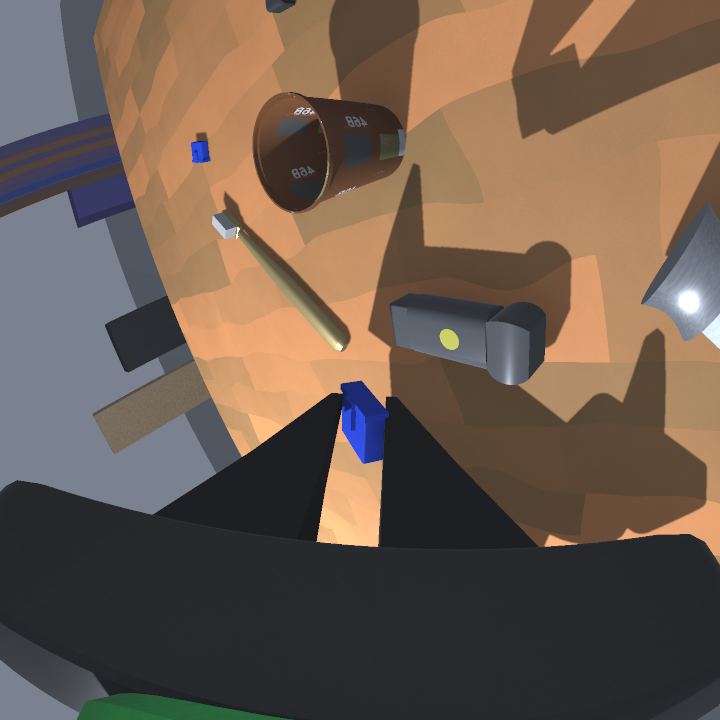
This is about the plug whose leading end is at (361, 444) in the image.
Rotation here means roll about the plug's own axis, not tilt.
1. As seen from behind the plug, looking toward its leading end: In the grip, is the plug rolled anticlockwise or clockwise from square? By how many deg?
anticlockwise, 25°
